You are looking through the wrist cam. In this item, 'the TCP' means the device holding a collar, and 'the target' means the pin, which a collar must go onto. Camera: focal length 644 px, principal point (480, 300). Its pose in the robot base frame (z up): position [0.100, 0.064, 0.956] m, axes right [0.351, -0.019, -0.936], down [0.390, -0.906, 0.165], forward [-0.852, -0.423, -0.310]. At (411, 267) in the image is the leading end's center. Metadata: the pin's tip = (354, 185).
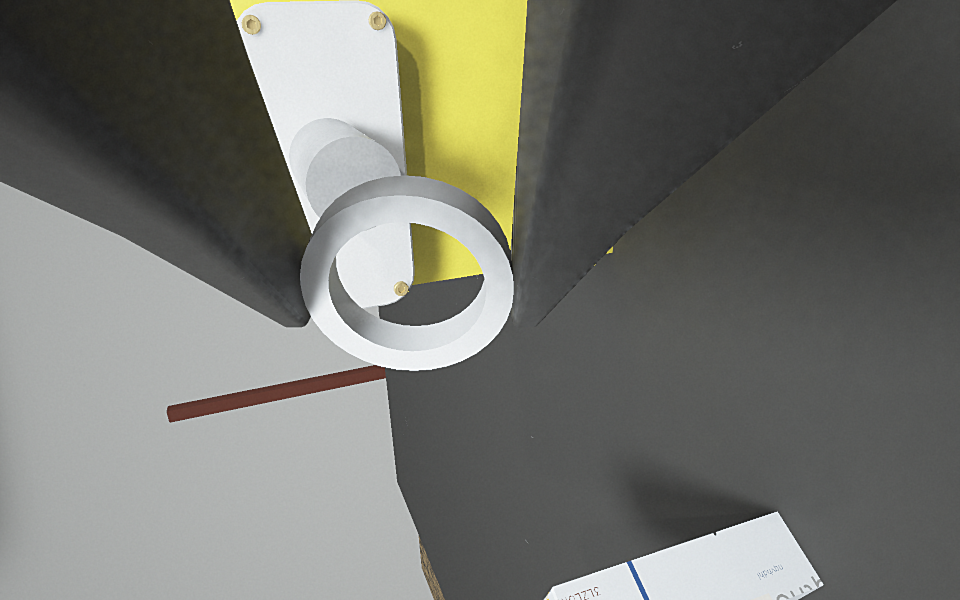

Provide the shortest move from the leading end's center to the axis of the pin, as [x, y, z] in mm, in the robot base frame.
[-0.1, 1.4, -2.0]
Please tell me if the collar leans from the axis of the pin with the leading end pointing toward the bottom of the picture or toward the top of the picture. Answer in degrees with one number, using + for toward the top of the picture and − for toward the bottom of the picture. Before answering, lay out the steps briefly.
Leading end at (411, 267)
10 mm back along its center line: (405, 304)
If it were straight, that would be at (428, 288)
The difference has a component of 15.5 px toward the bottom of the picture
At about 6.28 px/mm, that's 15.5 / 6.28 = 2.5 mm
Its tail end leans asin(2.5 / 10) = 14° that way, so its leading end points toward the top of the picture
=> 14
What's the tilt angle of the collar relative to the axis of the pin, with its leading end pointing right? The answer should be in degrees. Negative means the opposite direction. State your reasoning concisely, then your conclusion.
Leading end at (411, 267)
10 mm back along its center line: (405, 304)
If it were straight, that would be at (428, 288)
The difference has a component of 22.3 px left
At about 6.59 px/mm, that's 22.3 / 6.59 = 3.4 mm
Its tail end leans asin(3.4 / 10) = 20° that way, so its leading end points right
=> 20
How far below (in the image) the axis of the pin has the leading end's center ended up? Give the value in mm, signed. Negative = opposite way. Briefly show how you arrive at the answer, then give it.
Leading end at (411, 267), pin at (354, 185)
Gap along the axis ≈ 60.5 mm
Pushed straight on, it lands at (347, 191)
Its miss has a component of 5.9 px toward the bottom of the picture
Scale that way ≈ 4.09 px/mm
Offset = 5.9 / 4.09 = 1.4 mm
=> 1.4
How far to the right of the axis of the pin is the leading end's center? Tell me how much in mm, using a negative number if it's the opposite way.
-1.9
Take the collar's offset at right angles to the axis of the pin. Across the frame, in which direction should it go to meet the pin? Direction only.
right
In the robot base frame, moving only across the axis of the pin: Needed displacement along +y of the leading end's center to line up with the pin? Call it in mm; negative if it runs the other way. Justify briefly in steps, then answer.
Move right ≈ 1.9 mm, along [0.00, -0.04, -1.00]
Move toward the bottom of the picture ≈ -1.4 mm, along [0.05, -1.00, 0.04]
y: 1.9 × -0.04 + -1.4 × -1.0 = 1.3 mm
=> 1.3
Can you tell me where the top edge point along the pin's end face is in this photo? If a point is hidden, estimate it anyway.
(351, 136)
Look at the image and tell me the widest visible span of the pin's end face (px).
96
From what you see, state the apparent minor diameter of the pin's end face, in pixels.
95
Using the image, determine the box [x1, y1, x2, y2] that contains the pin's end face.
[305, 136, 401, 232]
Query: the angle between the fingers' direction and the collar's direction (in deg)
61
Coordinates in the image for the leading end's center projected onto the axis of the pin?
(422, 257)
